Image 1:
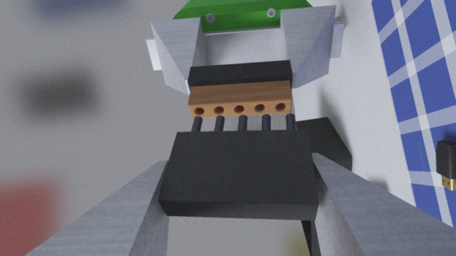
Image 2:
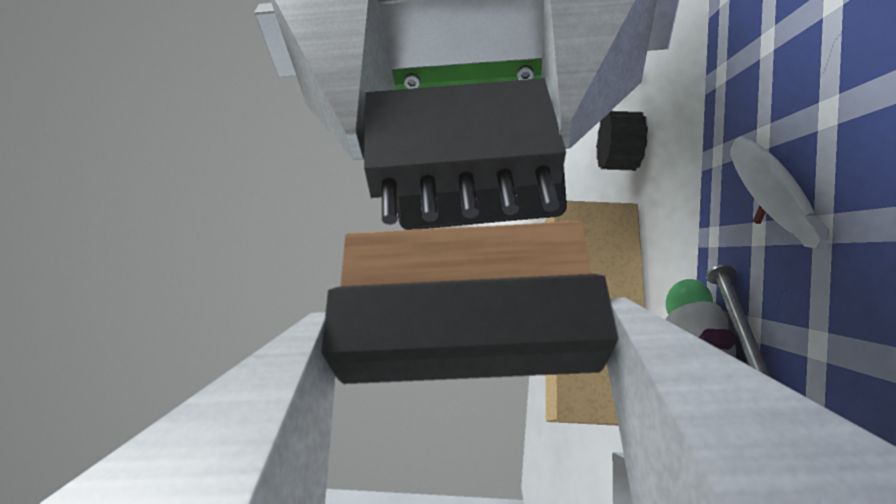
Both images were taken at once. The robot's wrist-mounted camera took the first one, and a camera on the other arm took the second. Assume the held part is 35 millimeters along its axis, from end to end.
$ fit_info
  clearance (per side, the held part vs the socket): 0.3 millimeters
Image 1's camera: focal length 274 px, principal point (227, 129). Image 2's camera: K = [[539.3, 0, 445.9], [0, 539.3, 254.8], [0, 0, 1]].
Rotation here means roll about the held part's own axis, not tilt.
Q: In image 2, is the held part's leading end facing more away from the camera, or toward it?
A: Toward
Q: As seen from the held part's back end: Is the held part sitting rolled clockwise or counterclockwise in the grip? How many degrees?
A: 4° counterclockwise
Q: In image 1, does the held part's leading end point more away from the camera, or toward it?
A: Away
